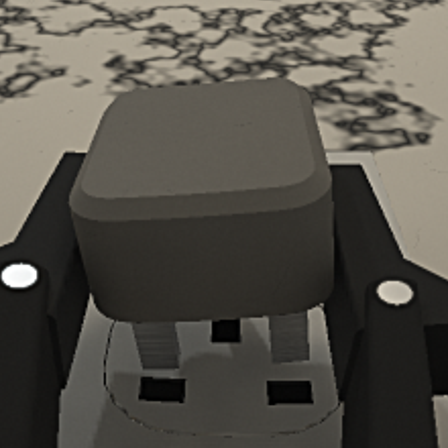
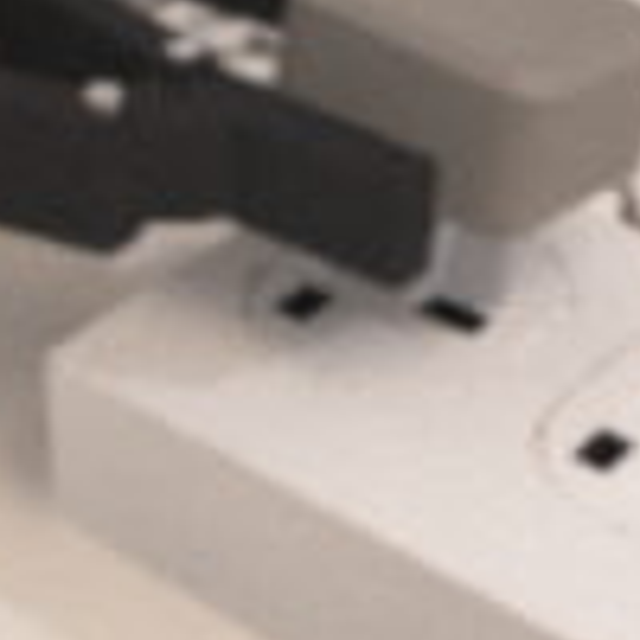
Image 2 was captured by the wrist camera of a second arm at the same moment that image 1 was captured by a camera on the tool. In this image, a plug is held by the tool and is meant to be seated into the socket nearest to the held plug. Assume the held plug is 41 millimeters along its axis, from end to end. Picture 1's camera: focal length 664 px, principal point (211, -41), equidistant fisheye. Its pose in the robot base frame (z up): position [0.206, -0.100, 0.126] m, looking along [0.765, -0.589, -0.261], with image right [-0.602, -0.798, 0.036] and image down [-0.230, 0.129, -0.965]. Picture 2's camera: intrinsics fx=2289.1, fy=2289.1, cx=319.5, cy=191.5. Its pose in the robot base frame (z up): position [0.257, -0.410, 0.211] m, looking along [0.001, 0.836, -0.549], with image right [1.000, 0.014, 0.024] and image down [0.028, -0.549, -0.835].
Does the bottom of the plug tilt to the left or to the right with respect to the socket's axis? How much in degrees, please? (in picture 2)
7° left
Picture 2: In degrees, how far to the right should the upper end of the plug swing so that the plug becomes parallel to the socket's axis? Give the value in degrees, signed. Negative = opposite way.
-7
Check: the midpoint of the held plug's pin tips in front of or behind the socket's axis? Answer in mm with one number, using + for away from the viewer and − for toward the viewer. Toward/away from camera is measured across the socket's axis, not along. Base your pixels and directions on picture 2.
-2
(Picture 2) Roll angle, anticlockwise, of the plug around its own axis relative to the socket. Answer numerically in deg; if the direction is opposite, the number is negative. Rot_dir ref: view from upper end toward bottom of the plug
-1
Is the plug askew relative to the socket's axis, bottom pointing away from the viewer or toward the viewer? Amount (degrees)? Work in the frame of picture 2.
5° toward
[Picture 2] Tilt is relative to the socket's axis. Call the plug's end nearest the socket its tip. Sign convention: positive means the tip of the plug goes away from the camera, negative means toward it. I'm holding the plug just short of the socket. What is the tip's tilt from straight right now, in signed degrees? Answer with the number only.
-5
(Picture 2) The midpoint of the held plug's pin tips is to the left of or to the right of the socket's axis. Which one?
Right
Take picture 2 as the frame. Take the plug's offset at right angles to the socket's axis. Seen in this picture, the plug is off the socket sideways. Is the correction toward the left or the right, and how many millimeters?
Toward the left, 3 mm
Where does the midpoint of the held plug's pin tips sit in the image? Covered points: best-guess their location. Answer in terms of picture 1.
(226, 324)
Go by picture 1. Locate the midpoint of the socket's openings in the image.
(226, 353)
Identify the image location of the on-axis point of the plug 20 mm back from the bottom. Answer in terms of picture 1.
(215, 240)
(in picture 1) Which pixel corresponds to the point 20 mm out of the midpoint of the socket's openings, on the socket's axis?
(231, 277)
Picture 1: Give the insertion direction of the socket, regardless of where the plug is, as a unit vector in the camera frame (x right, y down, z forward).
[-0.04, 0.96, 0.26]
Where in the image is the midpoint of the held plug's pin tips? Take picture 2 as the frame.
(430, 272)
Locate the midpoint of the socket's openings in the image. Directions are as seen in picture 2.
(409, 293)
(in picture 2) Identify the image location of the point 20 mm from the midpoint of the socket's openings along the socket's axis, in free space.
(416, 170)
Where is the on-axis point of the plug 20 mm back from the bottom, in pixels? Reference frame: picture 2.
(456, 141)
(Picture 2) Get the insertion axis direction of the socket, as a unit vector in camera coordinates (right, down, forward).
[-0.02, 0.84, 0.55]
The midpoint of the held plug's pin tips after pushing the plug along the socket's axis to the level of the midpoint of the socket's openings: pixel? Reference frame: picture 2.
(428, 301)
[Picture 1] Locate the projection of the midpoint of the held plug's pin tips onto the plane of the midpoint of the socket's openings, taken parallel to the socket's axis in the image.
(225, 341)
